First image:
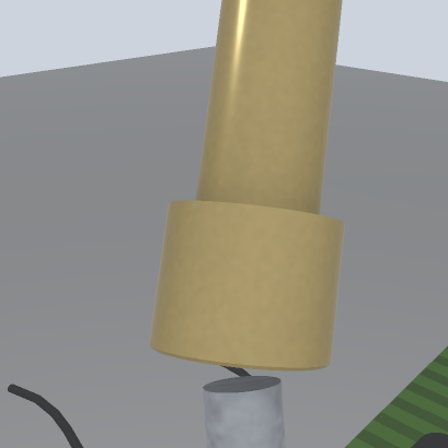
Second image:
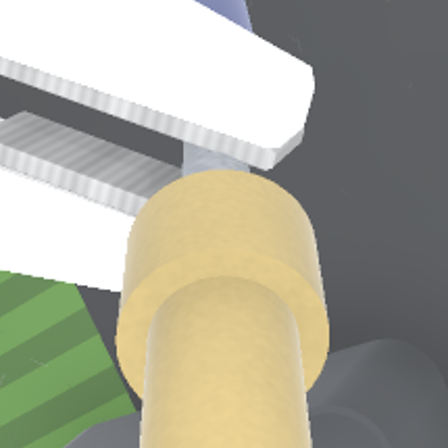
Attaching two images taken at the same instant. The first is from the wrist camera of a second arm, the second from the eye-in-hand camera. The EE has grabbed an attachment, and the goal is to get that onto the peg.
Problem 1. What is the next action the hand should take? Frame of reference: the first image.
Tilt the attachment's back end 11° left, pivoting on its leading end. Then push it straight on.
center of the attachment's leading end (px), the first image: [240, 355]
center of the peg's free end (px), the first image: [242, 383]
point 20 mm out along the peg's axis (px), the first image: [227, 157]
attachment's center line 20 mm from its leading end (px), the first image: [266, 133]
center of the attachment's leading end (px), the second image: [221, 252]
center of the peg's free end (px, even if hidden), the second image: [220, 241]
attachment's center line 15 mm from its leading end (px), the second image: [223, 362]
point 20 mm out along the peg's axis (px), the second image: [226, 342]
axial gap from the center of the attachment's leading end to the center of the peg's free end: 2 mm
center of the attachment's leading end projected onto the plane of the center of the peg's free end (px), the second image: [220, 241]
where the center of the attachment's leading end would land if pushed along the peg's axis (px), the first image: [242, 383]
